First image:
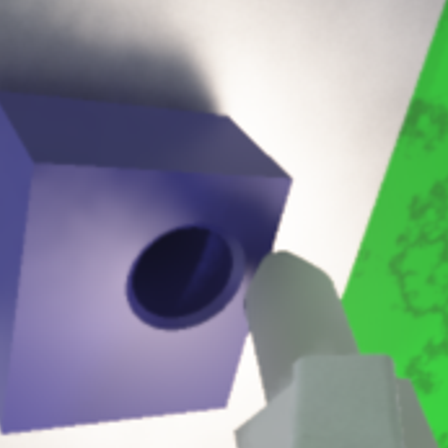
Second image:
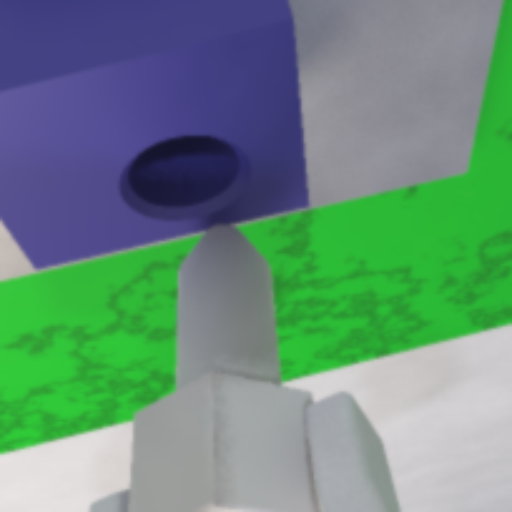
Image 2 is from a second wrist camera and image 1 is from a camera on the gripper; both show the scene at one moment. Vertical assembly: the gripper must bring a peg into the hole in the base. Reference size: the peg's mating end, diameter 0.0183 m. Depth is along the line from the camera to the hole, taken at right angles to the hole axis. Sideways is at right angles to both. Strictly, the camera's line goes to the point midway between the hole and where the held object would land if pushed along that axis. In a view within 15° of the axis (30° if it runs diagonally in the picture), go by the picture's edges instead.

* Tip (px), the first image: [280, 266]
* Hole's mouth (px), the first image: [187, 278]
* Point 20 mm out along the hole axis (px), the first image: [229, 337]
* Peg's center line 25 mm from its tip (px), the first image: [304, 346]
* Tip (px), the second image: [223, 239]
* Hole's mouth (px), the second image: [185, 180]
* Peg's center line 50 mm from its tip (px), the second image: [230, 445]
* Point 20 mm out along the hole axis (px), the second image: [203, 271]
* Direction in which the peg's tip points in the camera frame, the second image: [-0.01, -0.75, 0.66]
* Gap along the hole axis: 2 mm
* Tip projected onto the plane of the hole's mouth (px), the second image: [221, 230]
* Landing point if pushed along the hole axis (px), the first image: [275, 260]
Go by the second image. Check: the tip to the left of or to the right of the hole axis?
Right
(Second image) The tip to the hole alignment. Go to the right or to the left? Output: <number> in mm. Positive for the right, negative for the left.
-5
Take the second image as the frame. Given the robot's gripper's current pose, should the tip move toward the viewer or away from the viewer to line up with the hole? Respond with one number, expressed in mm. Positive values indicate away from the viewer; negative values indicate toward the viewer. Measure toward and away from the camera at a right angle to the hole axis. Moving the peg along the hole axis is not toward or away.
-19
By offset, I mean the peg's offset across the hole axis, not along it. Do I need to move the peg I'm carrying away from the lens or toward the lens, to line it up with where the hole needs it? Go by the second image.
I need to move it toward the lens.
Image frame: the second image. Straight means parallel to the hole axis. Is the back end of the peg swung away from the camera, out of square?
No
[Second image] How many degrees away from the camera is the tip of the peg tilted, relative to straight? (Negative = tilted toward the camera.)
15°
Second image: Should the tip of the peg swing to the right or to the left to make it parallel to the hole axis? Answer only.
Left
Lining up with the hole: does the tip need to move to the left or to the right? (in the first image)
Left
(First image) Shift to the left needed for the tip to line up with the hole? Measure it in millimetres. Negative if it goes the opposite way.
16
